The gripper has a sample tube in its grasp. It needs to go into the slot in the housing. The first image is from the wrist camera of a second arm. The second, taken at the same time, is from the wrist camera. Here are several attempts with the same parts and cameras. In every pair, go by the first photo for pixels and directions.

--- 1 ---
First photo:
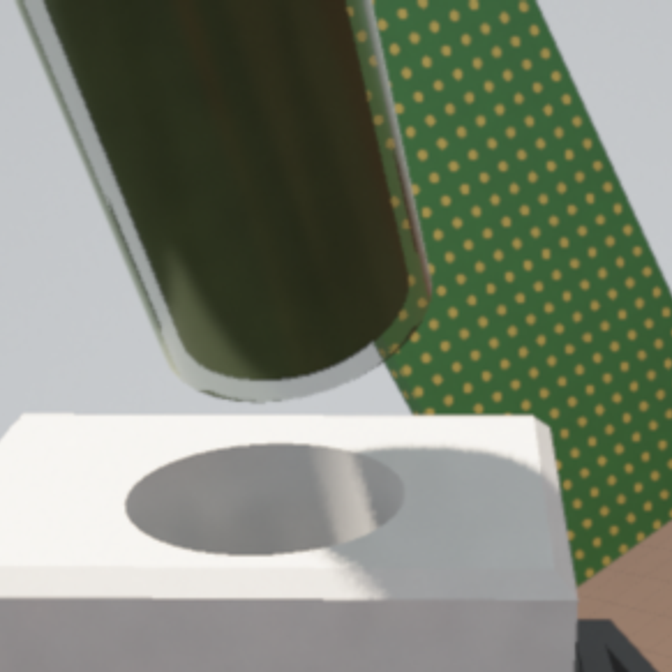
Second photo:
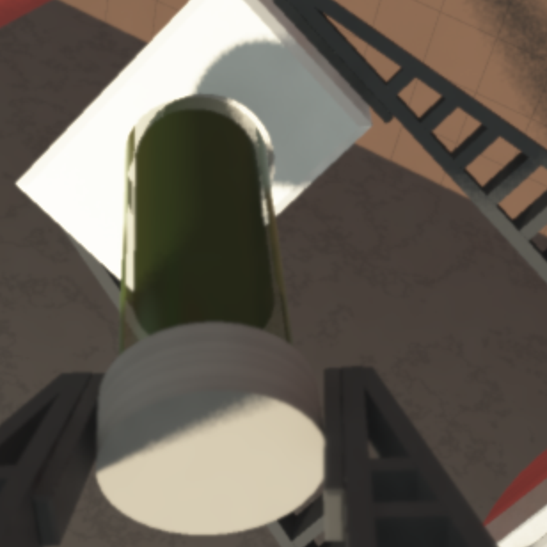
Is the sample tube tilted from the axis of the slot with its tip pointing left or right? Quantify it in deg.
12° right
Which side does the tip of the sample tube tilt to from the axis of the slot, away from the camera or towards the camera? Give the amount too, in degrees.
20° away
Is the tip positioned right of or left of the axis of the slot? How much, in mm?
3.9 mm right
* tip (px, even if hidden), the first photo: (297, 317)

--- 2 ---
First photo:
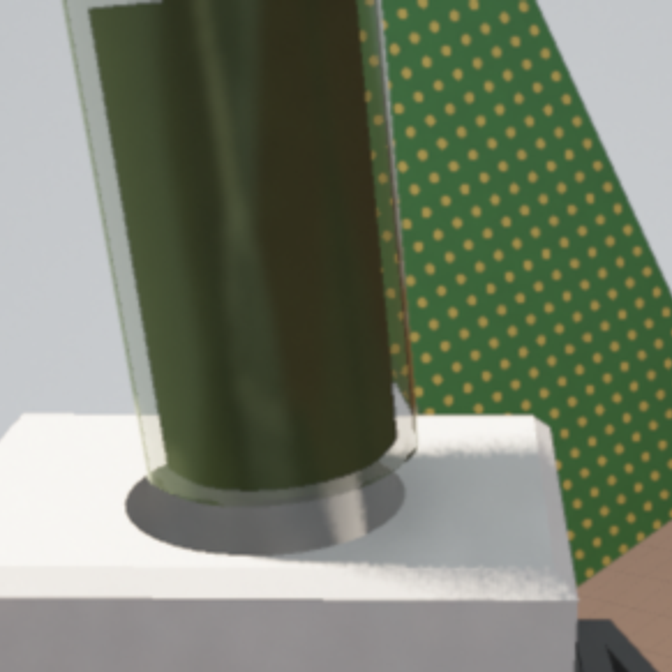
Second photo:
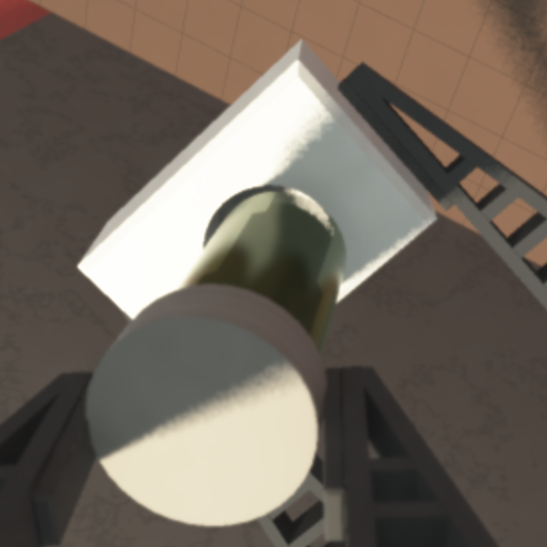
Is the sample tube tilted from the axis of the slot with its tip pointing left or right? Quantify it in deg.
4° right
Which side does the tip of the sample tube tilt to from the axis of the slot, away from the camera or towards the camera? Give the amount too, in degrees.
5° towards
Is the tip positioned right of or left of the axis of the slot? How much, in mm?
1.9 mm right
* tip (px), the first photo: (285, 463)

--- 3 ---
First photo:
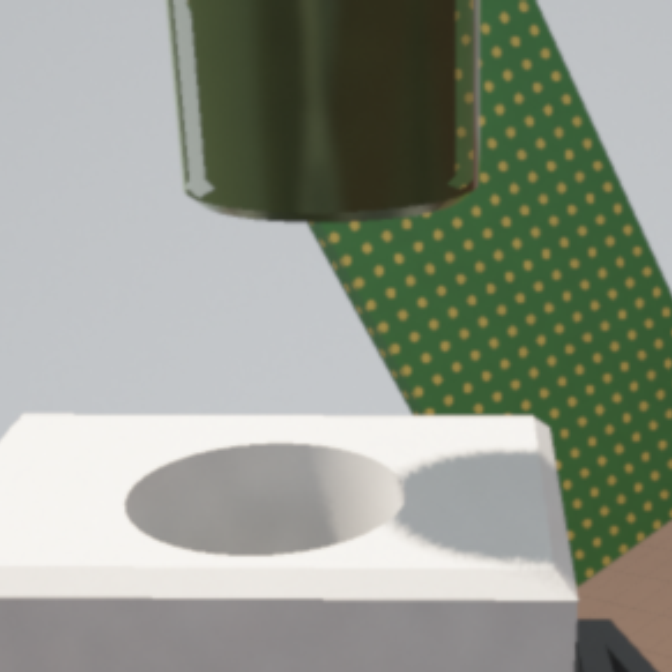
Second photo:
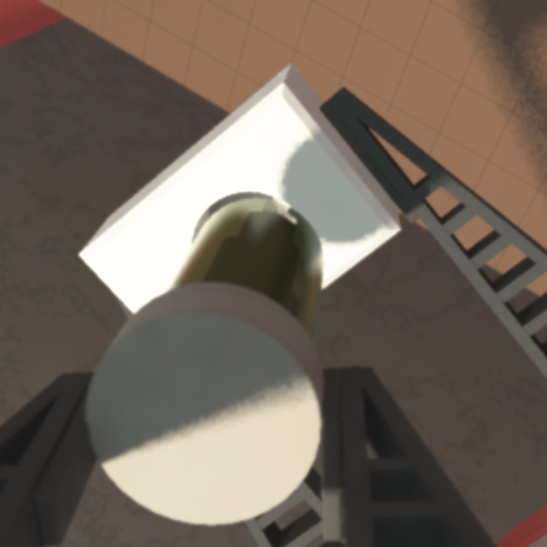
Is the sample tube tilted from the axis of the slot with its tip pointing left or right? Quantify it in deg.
0°
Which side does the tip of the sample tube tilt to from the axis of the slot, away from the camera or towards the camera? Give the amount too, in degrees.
1° towards
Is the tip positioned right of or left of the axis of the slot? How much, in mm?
7.3 mm right
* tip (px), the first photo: (332, 196)

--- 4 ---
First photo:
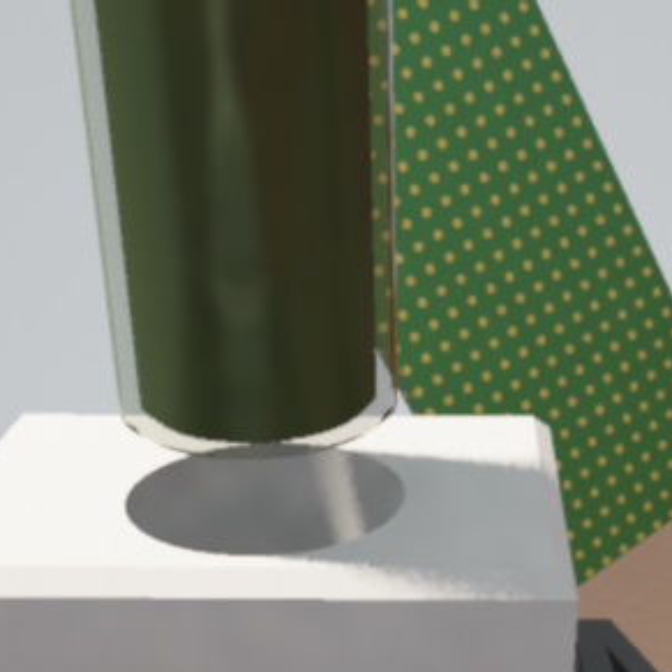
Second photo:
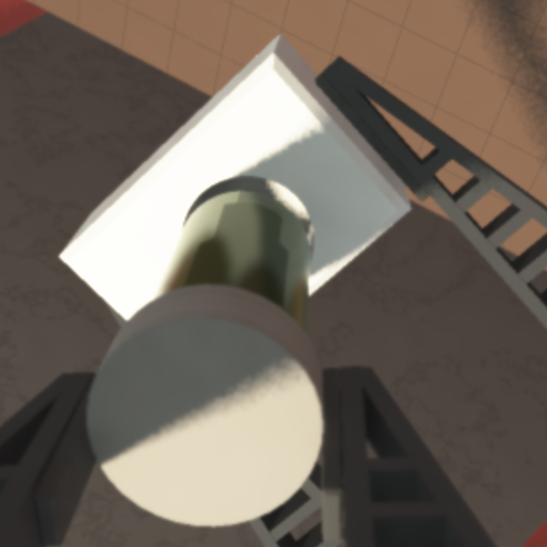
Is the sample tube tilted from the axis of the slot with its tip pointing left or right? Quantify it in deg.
0°
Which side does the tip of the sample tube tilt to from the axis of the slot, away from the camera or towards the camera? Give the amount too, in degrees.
0°
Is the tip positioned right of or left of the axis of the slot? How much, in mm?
0.0 mm
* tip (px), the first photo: (260, 412)

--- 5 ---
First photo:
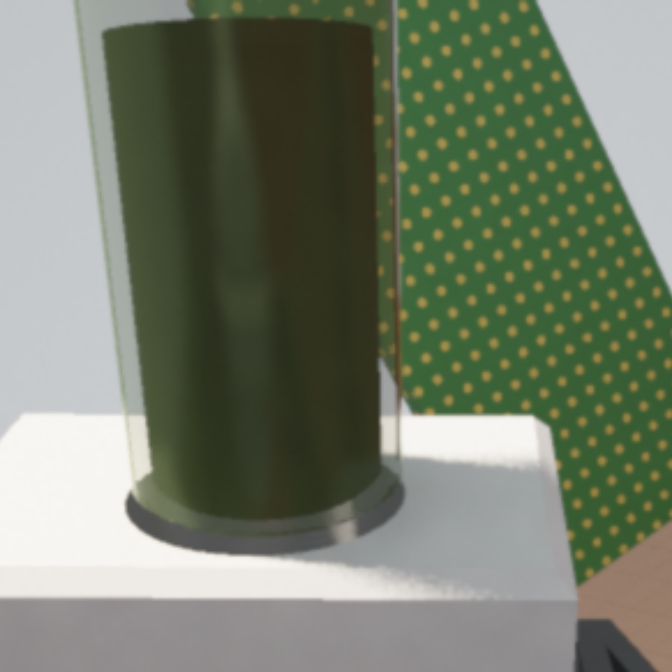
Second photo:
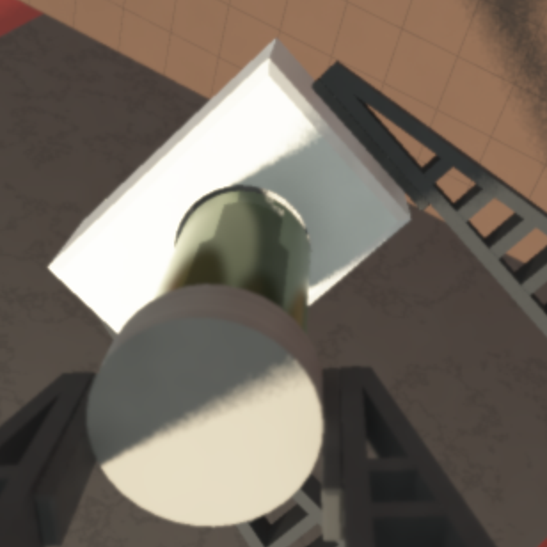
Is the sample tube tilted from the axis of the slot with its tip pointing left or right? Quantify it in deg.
0°
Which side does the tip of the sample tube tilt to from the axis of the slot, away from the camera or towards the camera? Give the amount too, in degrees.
0°
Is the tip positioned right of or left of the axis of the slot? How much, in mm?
0.3 mm right
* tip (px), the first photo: (269, 484)

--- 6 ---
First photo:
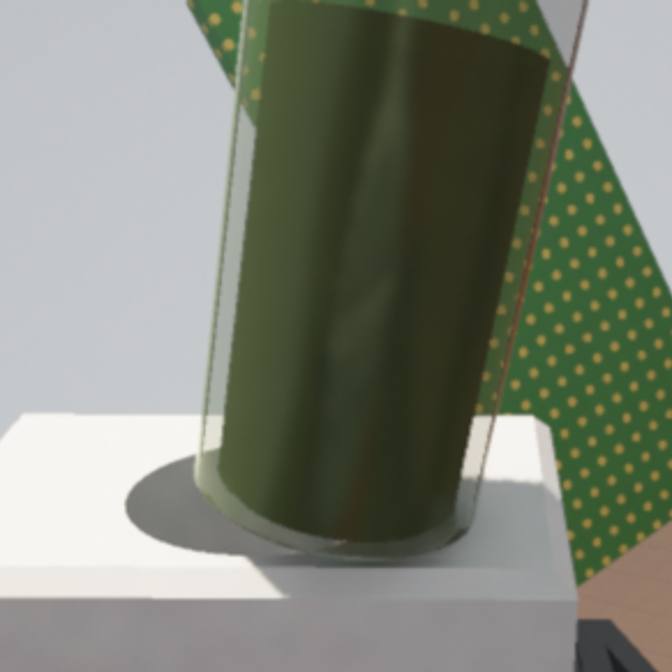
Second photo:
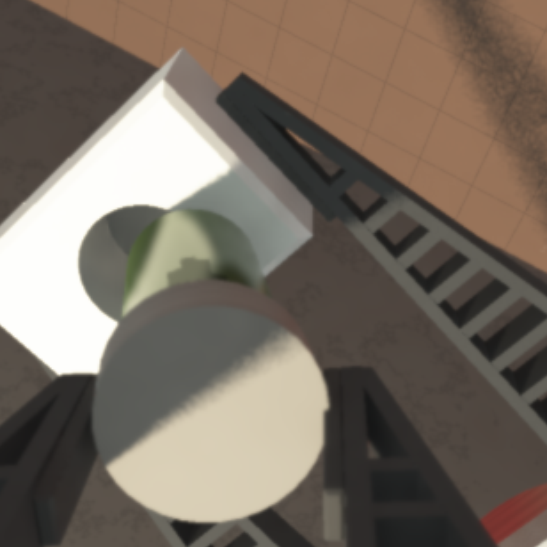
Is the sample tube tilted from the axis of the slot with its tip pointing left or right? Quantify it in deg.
10° left
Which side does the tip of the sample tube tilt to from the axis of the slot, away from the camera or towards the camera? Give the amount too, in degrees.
2° away
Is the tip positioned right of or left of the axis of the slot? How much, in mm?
6.3 mm right
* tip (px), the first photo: (335, 499)
